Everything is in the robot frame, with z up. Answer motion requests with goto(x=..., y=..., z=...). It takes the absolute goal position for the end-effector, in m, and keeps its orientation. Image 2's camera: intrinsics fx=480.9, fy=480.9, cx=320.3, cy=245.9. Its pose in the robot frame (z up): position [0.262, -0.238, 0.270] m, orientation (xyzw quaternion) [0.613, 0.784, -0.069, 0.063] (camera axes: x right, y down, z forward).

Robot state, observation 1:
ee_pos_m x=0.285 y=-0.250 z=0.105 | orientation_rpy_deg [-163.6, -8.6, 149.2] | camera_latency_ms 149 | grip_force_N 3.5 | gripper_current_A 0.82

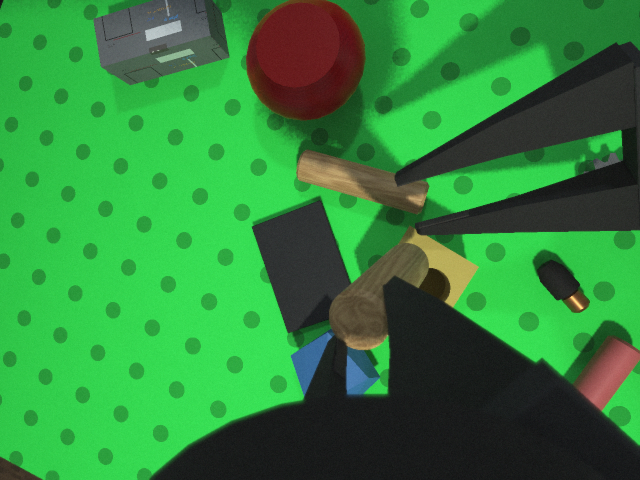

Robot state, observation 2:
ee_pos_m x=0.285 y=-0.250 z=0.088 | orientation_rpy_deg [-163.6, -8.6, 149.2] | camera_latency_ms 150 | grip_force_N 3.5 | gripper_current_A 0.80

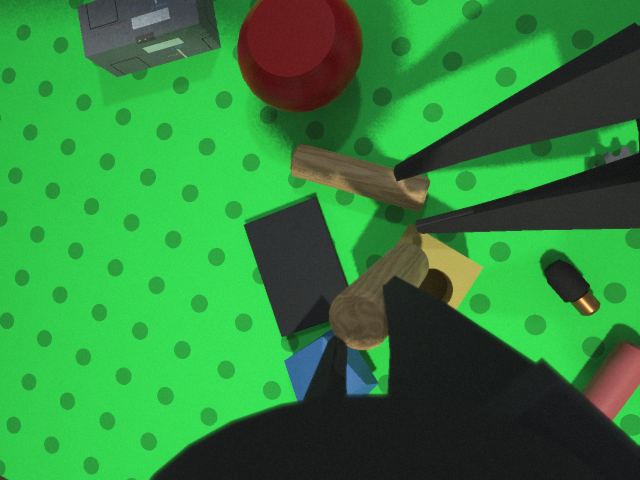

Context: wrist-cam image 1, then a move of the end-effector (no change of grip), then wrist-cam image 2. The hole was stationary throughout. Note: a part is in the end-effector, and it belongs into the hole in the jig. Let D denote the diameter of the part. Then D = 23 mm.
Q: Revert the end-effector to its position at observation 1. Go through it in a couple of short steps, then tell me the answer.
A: Now at x=0.285 y=-0.250 z=0.088
Move by x=0.000 y=0.000 z=0.017
x: 0.285 + 0.000 = 0.285
y: -0.250 + 0.000 = -0.250
z: 0.088 + 0.017 = 0.105
Answer: goto(x=0.285, y=-0.250, z=0.105)
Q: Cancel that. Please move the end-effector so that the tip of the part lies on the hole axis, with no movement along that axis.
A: goto(x=0.296, y=-0.234, z=0.088)
